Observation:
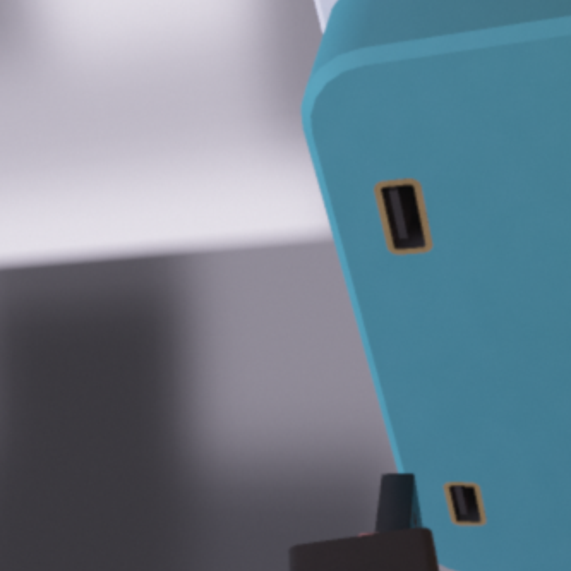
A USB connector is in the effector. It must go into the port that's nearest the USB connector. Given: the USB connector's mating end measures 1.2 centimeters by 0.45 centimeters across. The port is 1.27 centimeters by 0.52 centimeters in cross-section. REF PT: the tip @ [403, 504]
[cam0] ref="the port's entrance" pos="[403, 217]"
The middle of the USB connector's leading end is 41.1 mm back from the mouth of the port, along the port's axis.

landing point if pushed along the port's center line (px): [424, 304]

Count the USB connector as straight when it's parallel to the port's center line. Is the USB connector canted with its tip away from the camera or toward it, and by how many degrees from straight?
Tip away from the camera, 10°
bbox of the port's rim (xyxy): [380, 183, 426, 249]
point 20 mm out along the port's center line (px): [391, 302]

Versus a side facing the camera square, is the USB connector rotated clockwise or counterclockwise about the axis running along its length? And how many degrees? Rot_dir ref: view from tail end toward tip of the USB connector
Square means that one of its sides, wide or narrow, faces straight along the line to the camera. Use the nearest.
counterclockwise, 11°

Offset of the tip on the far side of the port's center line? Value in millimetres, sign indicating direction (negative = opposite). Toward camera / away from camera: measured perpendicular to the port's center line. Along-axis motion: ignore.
18.1

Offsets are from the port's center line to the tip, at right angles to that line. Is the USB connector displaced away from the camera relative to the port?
Yes
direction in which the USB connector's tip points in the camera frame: [0.20, -0.52, 0.83]

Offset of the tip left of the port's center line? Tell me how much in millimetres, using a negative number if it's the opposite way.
-5.1

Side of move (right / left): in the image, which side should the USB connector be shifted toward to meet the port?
Left

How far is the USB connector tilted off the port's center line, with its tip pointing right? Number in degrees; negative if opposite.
-1

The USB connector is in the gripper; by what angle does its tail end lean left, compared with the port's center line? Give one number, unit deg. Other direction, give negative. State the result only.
-1

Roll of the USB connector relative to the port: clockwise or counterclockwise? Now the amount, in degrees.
clockwise, 2°
